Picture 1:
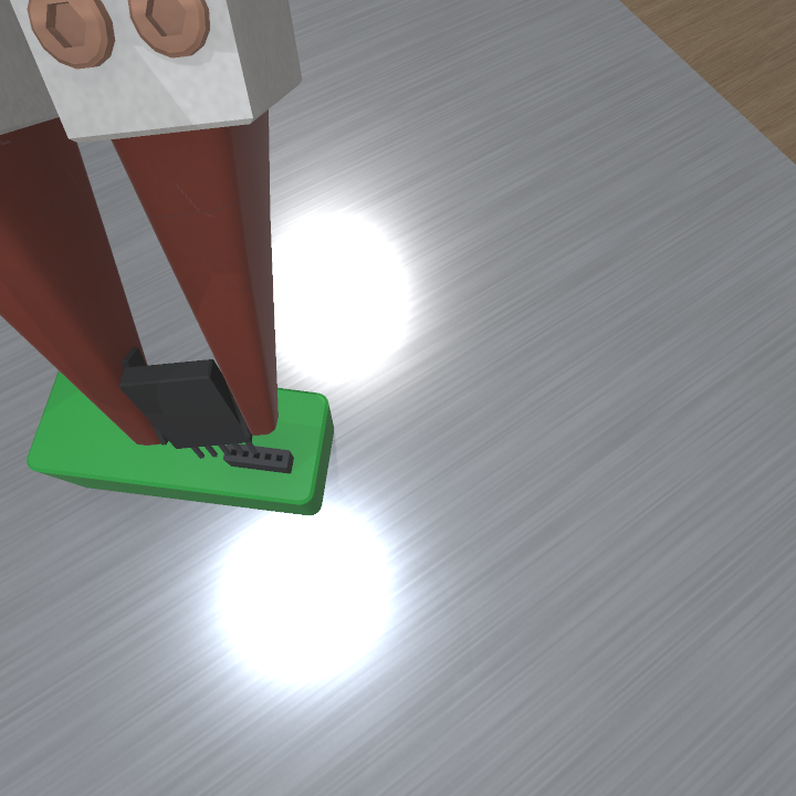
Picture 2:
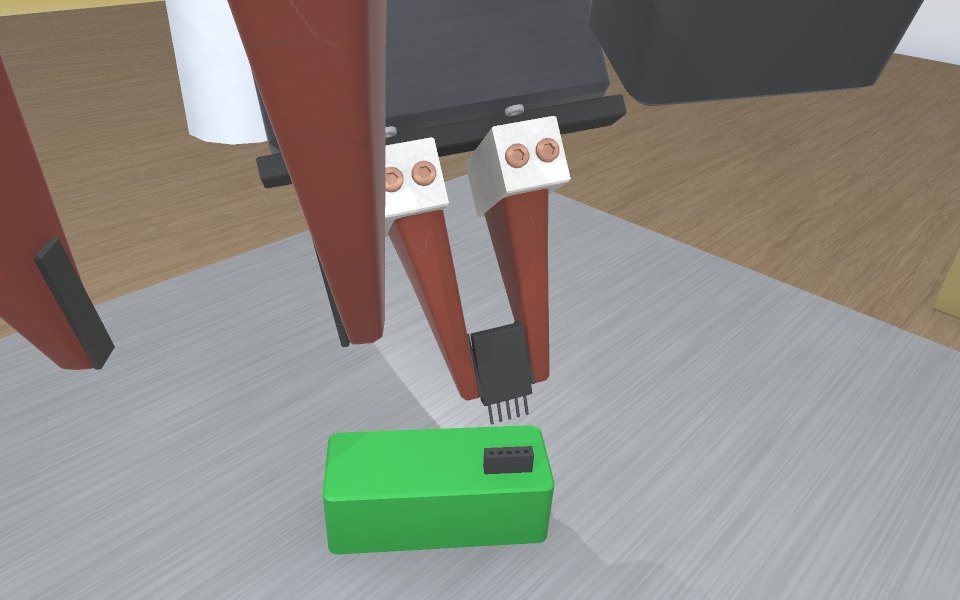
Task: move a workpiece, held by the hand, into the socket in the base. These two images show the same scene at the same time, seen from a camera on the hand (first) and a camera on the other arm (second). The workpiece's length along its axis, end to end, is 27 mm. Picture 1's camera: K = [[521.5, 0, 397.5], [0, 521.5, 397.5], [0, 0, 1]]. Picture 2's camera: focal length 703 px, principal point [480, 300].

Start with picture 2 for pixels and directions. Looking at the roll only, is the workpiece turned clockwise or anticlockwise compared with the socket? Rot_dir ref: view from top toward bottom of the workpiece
Anticlockwise
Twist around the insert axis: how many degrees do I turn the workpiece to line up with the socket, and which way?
10°, clockwise
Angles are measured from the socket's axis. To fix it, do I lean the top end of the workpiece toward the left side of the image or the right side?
Right side
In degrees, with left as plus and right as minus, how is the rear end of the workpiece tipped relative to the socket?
+12°
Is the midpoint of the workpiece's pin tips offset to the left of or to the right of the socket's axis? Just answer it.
Left
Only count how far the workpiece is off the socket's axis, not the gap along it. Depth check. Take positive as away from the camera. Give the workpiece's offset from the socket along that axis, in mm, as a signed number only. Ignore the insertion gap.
-4
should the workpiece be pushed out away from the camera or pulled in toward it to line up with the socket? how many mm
pushed out away from the camera, 4 mm
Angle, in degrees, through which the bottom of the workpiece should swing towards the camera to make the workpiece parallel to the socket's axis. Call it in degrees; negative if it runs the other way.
-11
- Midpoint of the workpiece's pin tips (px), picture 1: [228, 454]
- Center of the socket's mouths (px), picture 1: [256, 455]
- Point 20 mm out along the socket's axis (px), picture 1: [235, 431]
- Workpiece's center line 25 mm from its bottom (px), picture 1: [170, 378]
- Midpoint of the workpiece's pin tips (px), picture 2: [509, 418]
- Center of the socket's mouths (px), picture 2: [509, 451]
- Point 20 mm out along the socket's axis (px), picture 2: [513, 399]
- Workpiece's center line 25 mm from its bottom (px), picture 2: [497, 335]
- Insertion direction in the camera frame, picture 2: [-0.04, 0.85, 0.53]
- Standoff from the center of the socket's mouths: 16 mm
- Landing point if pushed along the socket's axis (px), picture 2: [506, 461]
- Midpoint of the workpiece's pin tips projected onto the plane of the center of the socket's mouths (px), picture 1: [246, 470]
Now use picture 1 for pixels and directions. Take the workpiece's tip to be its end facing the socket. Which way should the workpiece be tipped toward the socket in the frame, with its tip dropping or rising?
rising
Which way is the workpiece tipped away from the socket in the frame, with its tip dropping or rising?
dropping
